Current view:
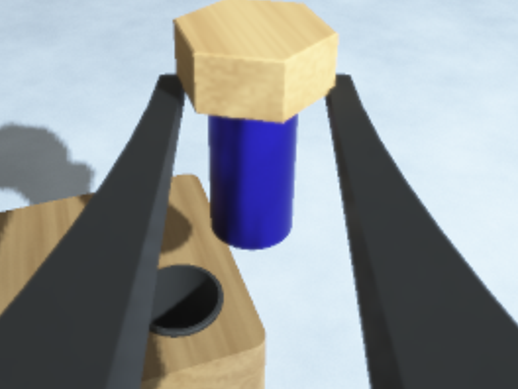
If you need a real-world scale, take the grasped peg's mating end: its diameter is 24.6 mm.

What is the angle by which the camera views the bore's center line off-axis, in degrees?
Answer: 42
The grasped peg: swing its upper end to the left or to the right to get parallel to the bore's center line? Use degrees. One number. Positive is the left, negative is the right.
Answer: 1
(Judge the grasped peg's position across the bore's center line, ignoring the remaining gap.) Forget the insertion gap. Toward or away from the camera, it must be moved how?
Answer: Away from the camera
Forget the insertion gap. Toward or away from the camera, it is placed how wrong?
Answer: Too much toward the camera
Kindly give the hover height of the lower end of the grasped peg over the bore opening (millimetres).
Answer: 38
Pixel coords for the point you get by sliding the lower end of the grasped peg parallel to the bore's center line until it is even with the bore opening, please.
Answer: (251, 308)
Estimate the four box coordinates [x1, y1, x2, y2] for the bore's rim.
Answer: [138, 266, 218, 329]
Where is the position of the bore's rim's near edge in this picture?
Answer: (178, 329)
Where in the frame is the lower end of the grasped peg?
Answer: (251, 221)
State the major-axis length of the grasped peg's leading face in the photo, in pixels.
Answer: 82
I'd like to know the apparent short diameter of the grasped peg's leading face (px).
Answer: 55
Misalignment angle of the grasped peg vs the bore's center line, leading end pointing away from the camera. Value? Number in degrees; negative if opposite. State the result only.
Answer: -1
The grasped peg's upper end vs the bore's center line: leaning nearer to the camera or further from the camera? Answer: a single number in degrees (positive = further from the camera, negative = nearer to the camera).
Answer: 1
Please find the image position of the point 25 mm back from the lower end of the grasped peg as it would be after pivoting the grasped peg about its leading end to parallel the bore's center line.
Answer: (251, 153)
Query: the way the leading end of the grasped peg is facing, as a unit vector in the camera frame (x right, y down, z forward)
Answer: [-0.01, 0.87, 0.49]
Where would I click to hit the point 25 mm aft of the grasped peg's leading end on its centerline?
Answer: (252, 152)
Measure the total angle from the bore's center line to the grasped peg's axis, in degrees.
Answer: 1
